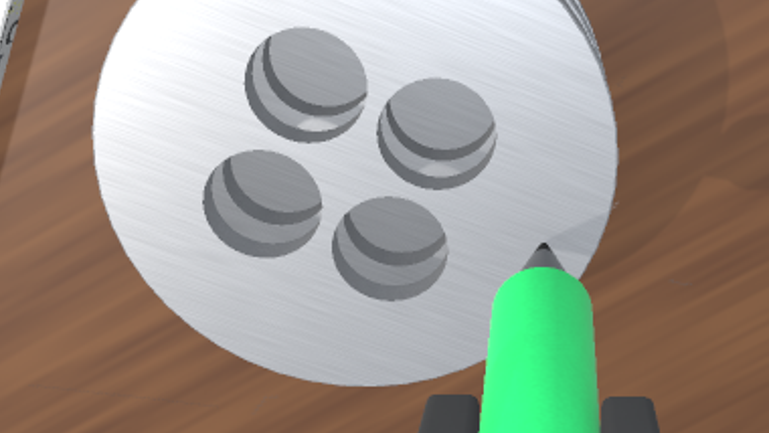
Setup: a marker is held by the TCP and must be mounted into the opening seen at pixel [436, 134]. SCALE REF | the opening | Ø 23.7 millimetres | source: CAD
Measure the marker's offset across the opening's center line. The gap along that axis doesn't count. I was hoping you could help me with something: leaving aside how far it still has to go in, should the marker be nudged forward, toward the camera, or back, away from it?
forward
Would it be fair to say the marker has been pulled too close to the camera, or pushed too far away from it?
pushed
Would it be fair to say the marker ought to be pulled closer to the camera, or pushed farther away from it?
pulled
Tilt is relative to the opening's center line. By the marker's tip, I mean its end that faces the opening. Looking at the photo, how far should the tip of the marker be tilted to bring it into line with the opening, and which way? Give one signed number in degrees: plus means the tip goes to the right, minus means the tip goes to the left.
-2°
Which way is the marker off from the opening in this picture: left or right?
right
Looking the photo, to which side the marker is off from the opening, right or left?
Right
